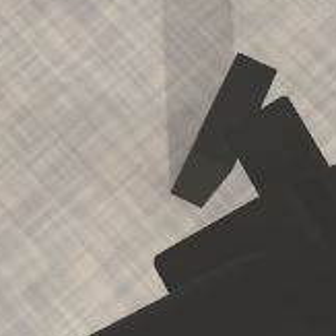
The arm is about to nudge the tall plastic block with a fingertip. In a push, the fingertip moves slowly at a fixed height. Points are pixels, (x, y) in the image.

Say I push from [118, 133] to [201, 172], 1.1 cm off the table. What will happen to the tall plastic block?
It slides, and turns counterclockwise by about 55° (seen from above).
